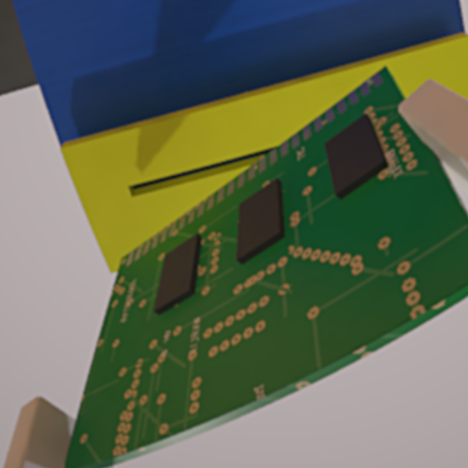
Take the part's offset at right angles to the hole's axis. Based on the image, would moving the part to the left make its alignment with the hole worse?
Yes
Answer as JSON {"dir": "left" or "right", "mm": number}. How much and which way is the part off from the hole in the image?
{"dir": "left", "mm": 6.7}
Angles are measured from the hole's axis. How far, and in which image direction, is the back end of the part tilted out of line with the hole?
9° to the left
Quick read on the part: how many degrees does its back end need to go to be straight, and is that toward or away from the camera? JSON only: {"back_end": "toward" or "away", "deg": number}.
{"back_end": "toward", "deg": 8}
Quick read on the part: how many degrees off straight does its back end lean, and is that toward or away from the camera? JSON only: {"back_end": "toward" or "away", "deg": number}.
{"back_end": "away", "deg": 8}
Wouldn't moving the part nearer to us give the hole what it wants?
No
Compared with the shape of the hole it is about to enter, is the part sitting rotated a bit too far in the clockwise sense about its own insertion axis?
No
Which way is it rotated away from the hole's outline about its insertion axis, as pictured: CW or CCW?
CCW
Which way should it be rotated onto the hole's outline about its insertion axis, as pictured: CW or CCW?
CW
